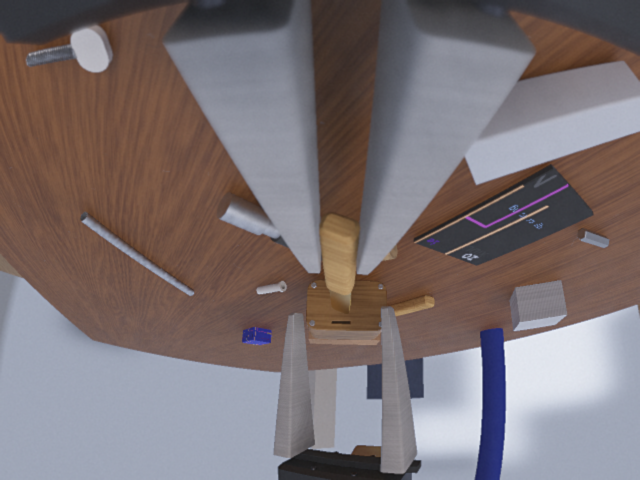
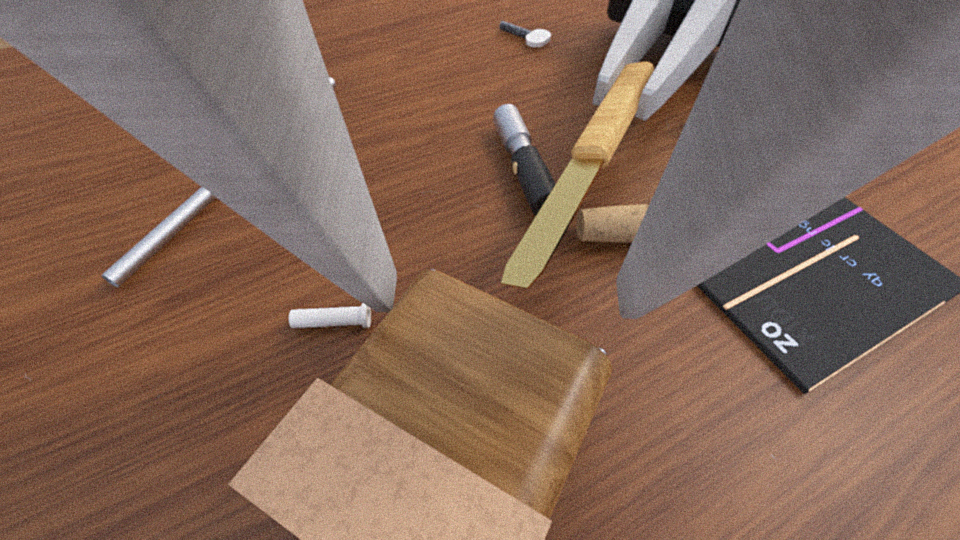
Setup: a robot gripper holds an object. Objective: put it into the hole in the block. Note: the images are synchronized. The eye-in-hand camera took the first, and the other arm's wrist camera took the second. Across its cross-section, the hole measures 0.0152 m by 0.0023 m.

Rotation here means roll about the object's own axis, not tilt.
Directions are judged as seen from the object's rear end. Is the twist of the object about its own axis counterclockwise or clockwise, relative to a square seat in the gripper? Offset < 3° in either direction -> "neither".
Clockwise

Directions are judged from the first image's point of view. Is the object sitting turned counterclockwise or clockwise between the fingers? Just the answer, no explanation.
Clockwise

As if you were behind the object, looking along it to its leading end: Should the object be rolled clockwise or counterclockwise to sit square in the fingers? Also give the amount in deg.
Counterclockwise, 21.2°
